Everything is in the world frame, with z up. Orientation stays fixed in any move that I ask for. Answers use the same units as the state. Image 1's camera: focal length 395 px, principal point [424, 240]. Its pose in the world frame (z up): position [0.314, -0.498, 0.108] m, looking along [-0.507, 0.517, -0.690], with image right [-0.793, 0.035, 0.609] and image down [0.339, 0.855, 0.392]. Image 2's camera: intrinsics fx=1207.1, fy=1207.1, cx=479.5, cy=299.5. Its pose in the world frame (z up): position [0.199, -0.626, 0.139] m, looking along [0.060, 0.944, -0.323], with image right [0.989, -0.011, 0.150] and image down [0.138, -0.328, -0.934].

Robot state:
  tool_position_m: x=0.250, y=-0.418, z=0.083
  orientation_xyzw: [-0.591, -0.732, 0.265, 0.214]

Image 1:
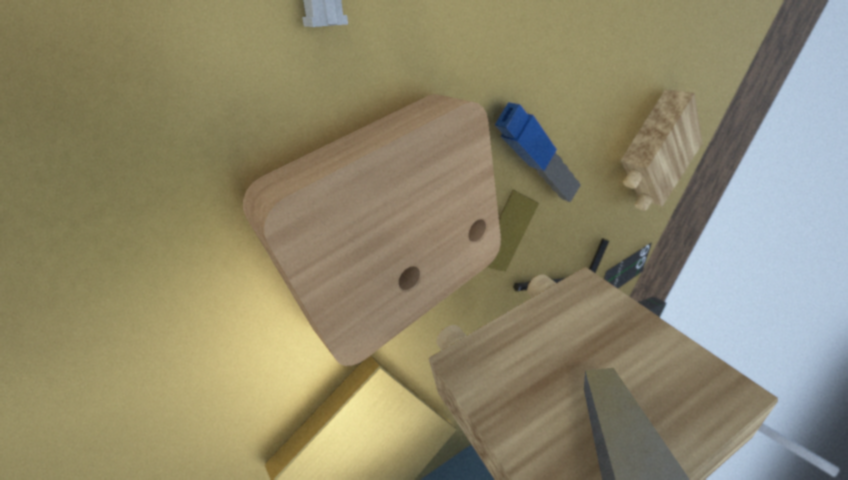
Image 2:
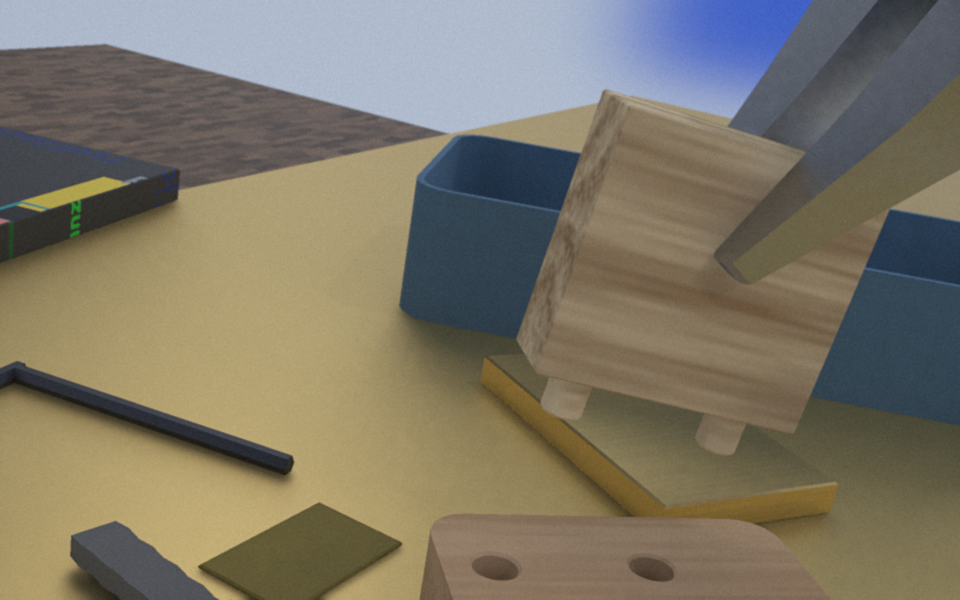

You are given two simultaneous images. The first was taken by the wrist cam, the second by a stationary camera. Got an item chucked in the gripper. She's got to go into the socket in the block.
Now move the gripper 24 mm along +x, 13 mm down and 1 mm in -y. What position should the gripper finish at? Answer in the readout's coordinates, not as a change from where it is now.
x=0.274, y=-0.419, z=0.070
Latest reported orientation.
[-0.591, -0.732, 0.265, 0.214]
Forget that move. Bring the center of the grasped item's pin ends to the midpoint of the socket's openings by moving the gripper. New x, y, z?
x=0.243, y=-0.419, z=0.053
